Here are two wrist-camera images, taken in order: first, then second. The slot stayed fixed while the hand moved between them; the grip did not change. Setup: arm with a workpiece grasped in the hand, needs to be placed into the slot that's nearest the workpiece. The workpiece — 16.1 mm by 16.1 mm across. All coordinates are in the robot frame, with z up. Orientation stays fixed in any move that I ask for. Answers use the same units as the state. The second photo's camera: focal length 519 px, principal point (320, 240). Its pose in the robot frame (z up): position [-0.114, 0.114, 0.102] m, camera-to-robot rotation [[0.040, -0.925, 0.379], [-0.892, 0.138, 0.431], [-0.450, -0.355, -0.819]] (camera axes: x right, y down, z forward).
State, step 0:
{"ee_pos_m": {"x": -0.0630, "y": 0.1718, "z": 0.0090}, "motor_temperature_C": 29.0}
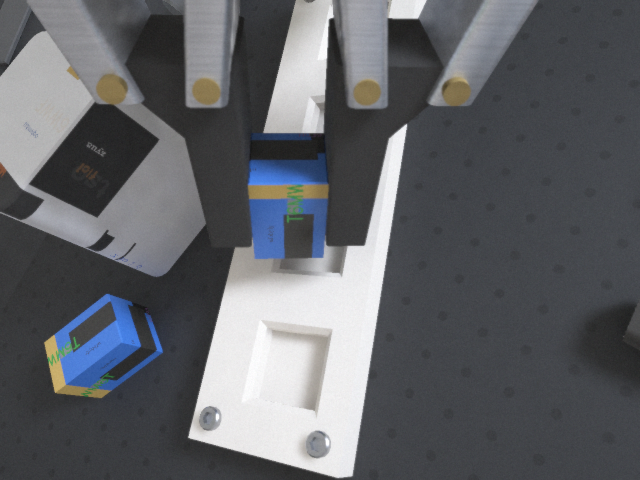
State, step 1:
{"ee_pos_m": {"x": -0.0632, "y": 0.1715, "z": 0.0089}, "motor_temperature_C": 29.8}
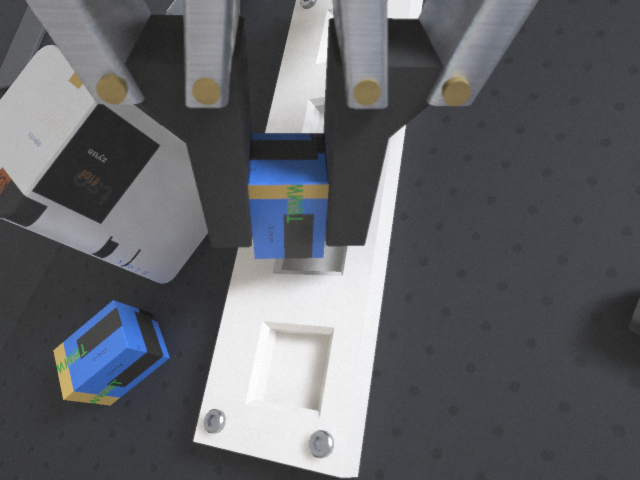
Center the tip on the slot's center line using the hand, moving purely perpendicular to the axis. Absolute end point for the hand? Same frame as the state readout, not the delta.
{"x": -0.0625, "y": 0.1678, "z": 0.0089}
